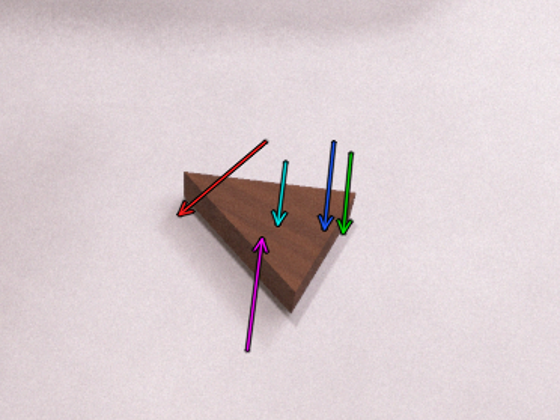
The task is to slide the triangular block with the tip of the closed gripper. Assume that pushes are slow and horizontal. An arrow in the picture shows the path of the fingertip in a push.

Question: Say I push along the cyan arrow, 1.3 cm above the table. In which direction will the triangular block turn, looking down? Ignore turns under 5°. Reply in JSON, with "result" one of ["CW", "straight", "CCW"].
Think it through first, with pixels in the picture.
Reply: The push goes from [285, 162] to [277, 224].
In the picture, it goes mostly down.
The center of mass is at [276, 229].
The push's line passes through the center of mass.
Pushing down, through the center of mass, slides it with almost no turn.
Answer: {"result": "straight"}
